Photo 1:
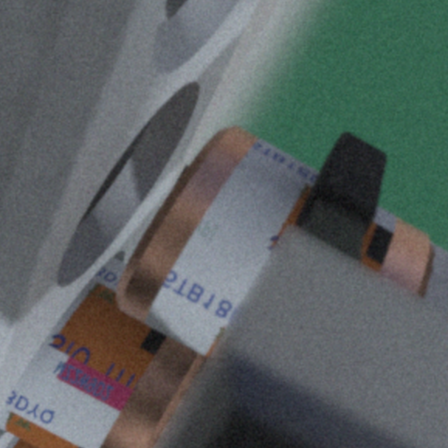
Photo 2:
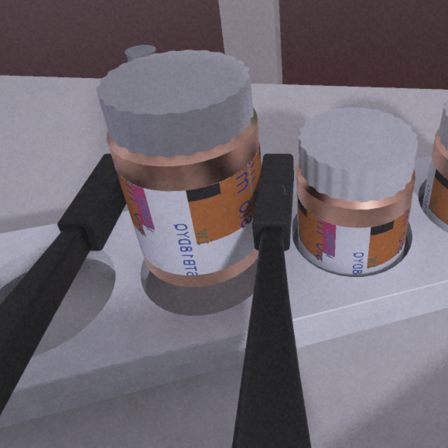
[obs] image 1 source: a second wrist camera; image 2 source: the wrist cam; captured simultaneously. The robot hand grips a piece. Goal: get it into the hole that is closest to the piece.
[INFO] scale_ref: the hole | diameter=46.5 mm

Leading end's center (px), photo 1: (173, 209)
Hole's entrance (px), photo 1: (134, 180)
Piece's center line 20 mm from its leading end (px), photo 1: (260, 257)
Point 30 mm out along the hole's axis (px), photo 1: (265, 253)
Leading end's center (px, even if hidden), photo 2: (207, 241)
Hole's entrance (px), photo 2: (208, 259)
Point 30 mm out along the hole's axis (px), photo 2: (195, 195)
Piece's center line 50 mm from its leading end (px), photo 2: (183, 116)
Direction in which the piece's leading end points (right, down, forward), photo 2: [0.00, 0.82, 0.57]
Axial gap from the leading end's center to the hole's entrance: 9.6 mm
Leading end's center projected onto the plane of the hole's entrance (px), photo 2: (210, 260)
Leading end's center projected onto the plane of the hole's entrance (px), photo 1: (131, 185)
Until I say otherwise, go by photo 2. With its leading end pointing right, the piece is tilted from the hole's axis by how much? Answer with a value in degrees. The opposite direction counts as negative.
0
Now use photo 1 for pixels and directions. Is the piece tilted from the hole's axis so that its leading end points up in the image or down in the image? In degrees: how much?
0°
